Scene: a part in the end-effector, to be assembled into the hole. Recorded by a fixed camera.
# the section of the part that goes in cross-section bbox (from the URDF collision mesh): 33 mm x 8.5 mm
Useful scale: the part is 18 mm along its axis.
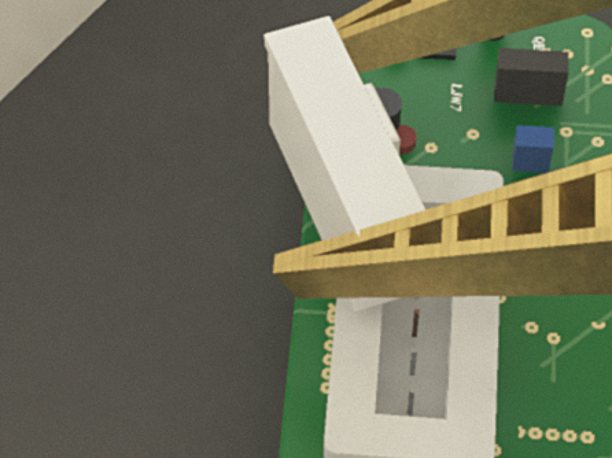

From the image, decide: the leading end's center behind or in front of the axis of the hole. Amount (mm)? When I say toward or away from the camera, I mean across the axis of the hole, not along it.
behind, 14.1 mm
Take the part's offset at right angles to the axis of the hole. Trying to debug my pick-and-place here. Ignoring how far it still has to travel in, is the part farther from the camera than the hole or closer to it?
Farther
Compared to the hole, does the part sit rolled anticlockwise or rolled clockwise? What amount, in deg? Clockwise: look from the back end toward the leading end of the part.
anticlockwise, 24.7 degrees
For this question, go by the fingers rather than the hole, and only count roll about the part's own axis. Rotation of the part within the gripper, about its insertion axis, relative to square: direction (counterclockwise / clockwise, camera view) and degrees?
counterclockwise, 24.7°
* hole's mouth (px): [417, 305]
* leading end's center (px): [340, 207]
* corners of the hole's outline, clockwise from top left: [390, 199], [457, 204], [446, 419], [374, 413]
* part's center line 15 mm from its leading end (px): [342, 137]
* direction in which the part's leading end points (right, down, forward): [0.05, 0.54, 0.84]
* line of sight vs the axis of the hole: 33.3 degrees
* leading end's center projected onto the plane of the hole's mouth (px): [340, 212]
